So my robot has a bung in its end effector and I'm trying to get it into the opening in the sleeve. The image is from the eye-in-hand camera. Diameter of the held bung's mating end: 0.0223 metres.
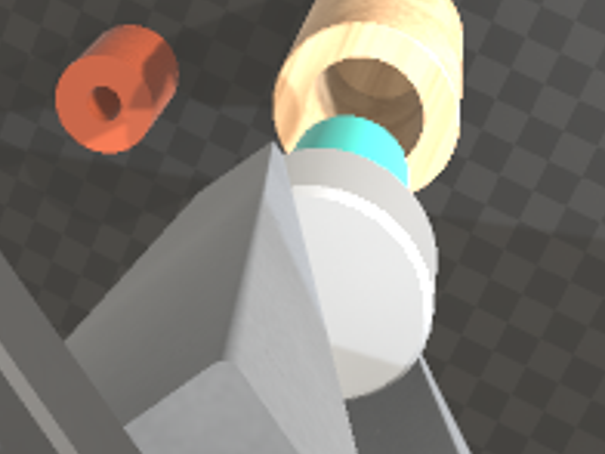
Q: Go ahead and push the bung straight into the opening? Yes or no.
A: Yes. It's lined up and straight, so push it straight in.

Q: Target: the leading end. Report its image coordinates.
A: (349, 172)

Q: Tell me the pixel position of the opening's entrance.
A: (364, 113)

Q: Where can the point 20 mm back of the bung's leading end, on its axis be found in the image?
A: (330, 241)

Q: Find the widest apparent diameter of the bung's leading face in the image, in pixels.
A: 121

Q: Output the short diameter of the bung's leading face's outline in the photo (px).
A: 109

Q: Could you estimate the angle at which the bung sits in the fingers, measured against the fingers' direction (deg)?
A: 12

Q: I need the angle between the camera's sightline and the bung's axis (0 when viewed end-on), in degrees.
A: 29

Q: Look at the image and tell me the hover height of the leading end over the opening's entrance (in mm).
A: 22

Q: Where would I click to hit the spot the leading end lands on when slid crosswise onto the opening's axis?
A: (349, 172)

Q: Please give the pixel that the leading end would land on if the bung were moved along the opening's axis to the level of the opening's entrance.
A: (364, 113)
